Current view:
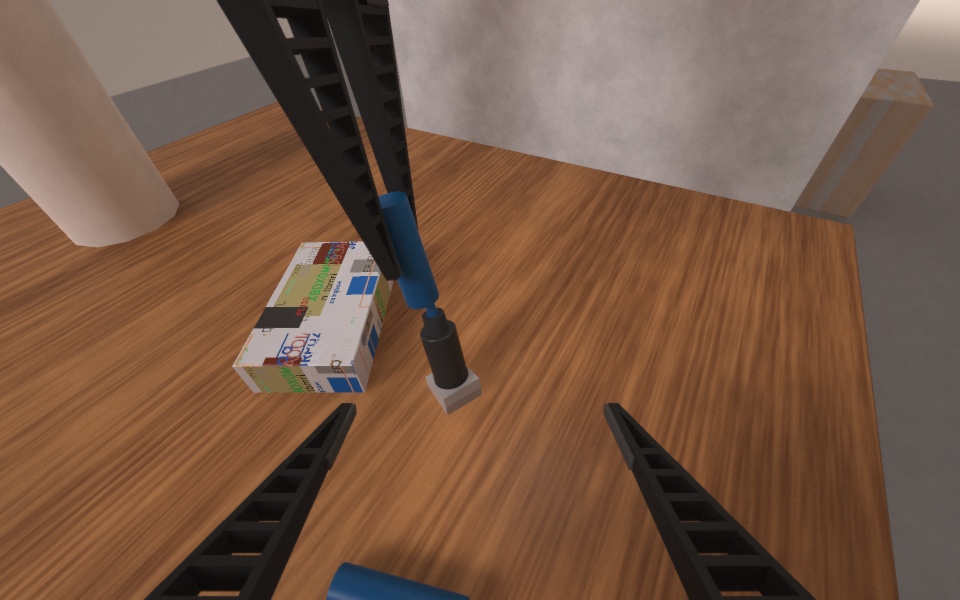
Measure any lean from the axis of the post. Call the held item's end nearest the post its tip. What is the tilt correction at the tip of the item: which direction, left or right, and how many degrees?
Left, 3°
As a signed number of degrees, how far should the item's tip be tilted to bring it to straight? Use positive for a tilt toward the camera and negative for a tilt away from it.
+5°
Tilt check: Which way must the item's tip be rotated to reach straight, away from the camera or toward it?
The tip must be rotated 5° toward the camera.
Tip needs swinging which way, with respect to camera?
Toward the camera.
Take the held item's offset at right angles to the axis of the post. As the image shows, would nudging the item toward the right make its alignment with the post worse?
No
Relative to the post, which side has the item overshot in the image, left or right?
Left
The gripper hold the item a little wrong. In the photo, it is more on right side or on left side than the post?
Left side
